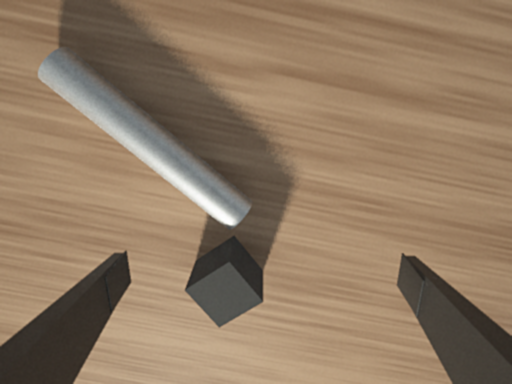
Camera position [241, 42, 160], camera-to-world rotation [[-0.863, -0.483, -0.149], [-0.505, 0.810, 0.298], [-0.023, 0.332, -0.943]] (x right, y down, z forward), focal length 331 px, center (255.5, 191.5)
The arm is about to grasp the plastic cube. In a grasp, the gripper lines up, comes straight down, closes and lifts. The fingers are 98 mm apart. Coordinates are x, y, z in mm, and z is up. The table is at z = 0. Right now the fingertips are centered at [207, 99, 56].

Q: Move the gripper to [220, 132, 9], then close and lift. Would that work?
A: No.

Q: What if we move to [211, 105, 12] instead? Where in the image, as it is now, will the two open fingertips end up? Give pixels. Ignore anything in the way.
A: [152, 224] and [350, 225]

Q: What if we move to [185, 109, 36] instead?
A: [184, 282] and [408, 285]

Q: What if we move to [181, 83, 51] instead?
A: [214, 259] and [477, 262]

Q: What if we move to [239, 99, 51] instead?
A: [56, 220] and [323, 222]

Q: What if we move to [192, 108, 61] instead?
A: [153, 312] and [422, 316]

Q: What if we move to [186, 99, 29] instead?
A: [196, 255] and [414, 257]
